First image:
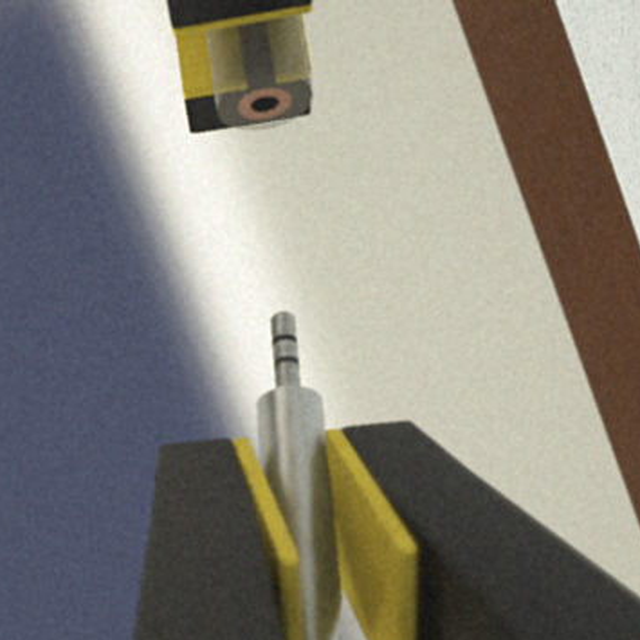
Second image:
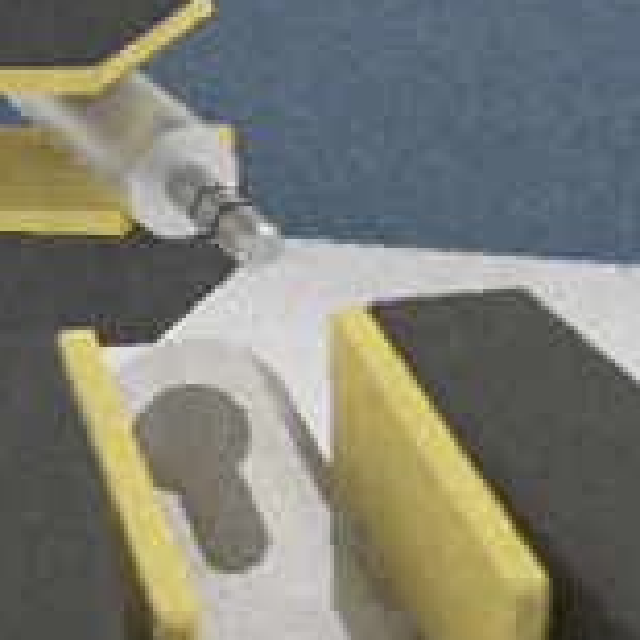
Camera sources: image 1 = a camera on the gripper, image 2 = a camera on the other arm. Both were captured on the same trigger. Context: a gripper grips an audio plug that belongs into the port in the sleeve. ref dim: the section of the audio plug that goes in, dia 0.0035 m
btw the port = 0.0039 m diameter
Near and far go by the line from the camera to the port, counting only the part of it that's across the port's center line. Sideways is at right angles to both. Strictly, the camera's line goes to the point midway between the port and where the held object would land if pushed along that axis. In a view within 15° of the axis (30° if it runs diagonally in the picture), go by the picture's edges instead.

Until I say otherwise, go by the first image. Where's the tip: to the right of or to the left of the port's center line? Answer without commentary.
Left
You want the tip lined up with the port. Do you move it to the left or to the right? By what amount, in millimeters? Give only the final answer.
Right, 2.0 mm
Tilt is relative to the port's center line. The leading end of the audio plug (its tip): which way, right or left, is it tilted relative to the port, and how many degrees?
Right, 3°
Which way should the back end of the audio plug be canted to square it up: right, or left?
It should be canted right.
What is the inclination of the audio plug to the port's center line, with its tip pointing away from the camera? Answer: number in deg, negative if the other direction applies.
13
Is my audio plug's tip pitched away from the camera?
Yes.
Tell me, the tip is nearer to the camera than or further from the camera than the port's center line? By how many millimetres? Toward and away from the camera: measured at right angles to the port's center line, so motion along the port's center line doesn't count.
Further, 9.8 mm
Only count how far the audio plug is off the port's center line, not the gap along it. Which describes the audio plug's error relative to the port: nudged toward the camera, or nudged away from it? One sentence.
It's nudged away from the camera.
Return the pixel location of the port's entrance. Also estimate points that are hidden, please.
(264, 103)
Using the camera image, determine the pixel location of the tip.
(282, 316)
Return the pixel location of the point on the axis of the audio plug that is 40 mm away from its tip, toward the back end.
(304, 587)
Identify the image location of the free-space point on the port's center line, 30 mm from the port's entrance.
(296, 305)
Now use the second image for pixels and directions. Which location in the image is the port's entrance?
(190, 440)
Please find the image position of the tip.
(263, 250)
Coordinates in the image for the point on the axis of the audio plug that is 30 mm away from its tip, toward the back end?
(104, 115)
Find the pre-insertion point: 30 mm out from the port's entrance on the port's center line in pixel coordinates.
(116, 271)
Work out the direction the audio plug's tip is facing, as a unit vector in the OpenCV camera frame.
[0.27, 0.39, -0.88]
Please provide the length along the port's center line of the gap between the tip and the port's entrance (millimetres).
27.2 mm
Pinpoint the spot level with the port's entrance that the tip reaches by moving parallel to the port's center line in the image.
(355, 401)
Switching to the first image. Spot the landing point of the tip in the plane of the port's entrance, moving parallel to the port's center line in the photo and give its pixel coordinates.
(256, 143)
